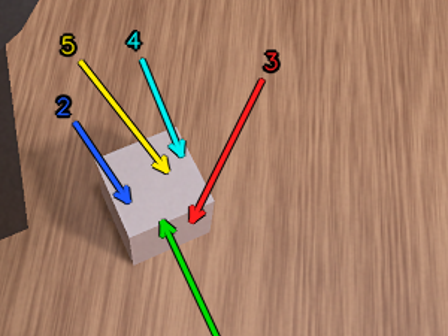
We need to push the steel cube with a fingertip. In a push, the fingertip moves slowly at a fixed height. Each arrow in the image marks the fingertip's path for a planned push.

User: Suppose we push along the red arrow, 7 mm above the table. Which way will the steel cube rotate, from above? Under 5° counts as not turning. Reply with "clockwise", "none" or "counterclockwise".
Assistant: clockwise
